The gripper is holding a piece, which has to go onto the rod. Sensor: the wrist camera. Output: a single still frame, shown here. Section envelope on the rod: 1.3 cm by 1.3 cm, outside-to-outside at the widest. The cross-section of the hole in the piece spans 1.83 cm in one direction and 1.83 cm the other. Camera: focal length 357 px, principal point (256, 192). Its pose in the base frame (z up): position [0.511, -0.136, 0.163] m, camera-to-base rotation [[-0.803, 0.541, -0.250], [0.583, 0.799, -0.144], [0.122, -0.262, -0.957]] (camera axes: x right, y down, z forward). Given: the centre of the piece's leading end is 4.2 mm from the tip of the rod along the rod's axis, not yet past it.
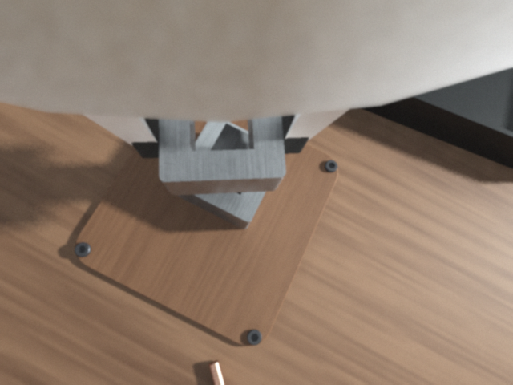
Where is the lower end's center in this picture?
(222, 142)
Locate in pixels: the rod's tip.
(234, 145)
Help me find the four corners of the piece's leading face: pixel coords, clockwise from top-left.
(168, 95), (270, 93), (277, 191), (169, 195)
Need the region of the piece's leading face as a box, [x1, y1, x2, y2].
[168, 93, 277, 195]
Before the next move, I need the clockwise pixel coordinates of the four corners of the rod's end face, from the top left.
(226, 122), (258, 139), (242, 168), (209, 152)
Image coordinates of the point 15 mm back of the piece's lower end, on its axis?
(221, 125)
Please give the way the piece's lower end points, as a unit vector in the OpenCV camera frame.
[-0.08, 0.21, 0.98]
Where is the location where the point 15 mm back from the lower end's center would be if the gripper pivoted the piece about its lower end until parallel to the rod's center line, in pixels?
(223, 122)
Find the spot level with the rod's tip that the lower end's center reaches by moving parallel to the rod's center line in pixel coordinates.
(221, 147)
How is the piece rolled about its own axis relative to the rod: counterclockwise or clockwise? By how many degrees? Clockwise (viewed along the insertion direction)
counterclockwise, 30°
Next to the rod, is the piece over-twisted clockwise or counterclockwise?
counterclockwise
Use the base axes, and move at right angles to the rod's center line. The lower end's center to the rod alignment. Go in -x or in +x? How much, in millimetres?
-x, 4.0 mm
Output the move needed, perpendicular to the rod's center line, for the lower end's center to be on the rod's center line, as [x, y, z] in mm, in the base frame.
[-4.0, 1.8, 0.0]
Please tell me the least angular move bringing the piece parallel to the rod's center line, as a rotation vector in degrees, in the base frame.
[1, -4, 0]
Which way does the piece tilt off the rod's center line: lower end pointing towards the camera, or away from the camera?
away
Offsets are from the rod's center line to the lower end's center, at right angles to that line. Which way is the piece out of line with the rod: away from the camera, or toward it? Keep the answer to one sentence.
It is out of line toward the camera.
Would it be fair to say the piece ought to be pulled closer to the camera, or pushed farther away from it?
pushed
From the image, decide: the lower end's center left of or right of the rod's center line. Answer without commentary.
left
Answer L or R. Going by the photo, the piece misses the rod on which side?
L
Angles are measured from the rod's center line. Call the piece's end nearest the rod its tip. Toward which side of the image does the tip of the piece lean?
Right
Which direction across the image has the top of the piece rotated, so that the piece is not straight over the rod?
Left
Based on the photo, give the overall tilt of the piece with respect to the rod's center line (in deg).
4°
